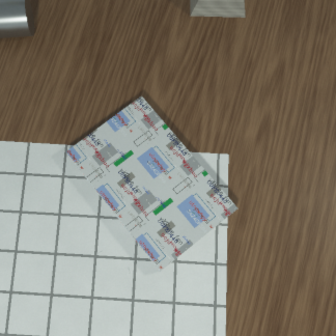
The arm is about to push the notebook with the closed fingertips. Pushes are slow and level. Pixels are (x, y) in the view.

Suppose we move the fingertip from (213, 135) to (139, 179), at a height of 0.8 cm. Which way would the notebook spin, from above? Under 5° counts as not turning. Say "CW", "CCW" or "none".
CCW
